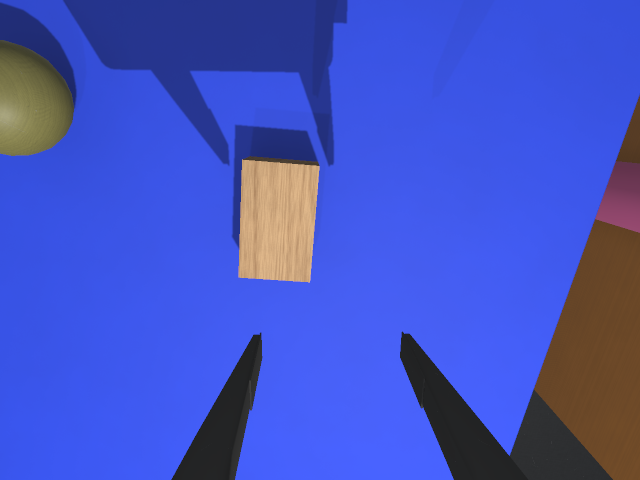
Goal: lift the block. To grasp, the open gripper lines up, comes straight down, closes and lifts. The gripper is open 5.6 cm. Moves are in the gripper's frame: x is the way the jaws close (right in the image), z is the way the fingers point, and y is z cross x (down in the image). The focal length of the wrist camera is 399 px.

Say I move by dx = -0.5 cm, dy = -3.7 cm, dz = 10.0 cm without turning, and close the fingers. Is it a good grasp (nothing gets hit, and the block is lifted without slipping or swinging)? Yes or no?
No

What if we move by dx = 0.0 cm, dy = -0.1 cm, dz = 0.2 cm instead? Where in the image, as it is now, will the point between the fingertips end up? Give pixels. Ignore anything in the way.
(331, 339)

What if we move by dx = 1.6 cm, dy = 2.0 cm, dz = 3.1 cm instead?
(360, 348)
